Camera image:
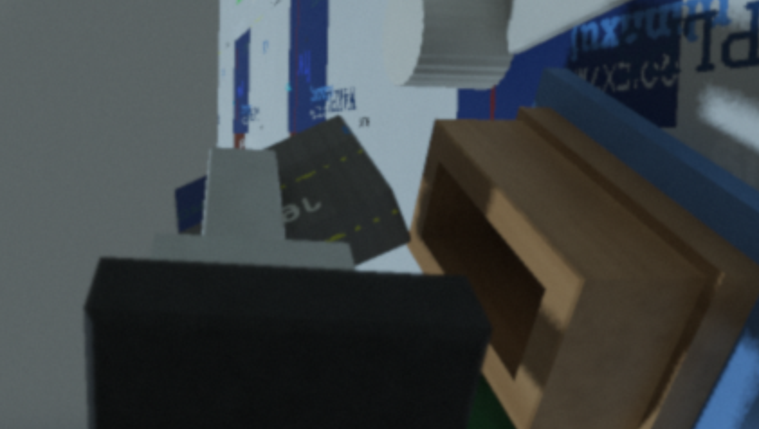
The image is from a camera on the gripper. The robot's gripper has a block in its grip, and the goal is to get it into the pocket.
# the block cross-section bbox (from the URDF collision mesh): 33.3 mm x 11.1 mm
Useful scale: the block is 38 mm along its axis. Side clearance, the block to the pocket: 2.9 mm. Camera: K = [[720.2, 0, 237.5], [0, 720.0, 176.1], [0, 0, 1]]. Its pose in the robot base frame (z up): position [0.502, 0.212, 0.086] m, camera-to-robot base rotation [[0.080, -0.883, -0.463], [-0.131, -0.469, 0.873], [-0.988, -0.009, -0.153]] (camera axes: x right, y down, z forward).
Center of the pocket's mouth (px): (472, 258)
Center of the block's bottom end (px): (373, 171)
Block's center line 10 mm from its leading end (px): (323, 193)
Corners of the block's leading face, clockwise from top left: (342, 116), (392, 189), (411, 236), (358, 157)
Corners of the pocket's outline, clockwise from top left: (438, 160), (546, 288), (514, 381), (420, 237)
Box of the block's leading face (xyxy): [342, 116, 411, 236]
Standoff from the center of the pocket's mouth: 12.0 mm
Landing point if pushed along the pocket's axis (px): (435, 171)
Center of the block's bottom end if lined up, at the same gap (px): (403, 259)

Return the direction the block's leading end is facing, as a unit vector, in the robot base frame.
[0.48, 0.01, -0.88]

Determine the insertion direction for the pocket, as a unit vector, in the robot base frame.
[0.00, 0.00, -1.00]

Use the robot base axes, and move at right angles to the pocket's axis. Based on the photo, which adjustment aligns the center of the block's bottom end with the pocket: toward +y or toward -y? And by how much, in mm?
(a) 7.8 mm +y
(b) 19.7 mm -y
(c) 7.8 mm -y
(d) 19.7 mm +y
b

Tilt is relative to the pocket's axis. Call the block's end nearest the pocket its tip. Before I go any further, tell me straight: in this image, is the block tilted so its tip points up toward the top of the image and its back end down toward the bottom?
Yes

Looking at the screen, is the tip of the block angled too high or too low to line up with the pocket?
Too high

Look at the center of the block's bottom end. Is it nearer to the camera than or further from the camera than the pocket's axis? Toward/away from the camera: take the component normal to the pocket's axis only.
Further

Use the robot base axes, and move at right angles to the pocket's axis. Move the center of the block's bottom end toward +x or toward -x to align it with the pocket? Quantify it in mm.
5.9 mm -x

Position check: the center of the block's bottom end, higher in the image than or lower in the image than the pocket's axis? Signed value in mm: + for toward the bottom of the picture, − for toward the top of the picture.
-15.2

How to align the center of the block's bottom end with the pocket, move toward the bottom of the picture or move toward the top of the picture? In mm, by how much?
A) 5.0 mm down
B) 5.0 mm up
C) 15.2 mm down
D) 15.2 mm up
C

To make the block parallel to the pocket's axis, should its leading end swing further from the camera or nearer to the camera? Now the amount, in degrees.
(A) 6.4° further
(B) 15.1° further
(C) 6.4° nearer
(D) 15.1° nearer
B

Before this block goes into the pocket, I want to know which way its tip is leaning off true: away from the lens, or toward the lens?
Toward the lens

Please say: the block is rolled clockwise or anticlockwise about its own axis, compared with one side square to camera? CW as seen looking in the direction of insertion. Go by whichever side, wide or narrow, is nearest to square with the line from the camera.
Clockwise
